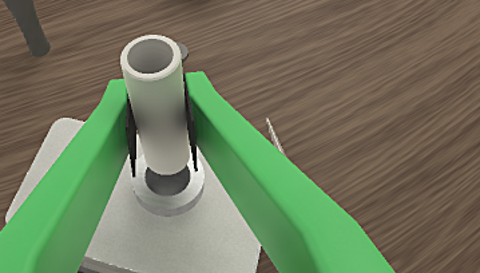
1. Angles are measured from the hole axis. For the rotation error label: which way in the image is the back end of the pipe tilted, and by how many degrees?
Left, 2°
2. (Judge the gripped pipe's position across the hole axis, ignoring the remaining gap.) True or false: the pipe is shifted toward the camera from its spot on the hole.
False
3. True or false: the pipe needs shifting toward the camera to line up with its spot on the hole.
True
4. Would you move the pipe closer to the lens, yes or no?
Yes
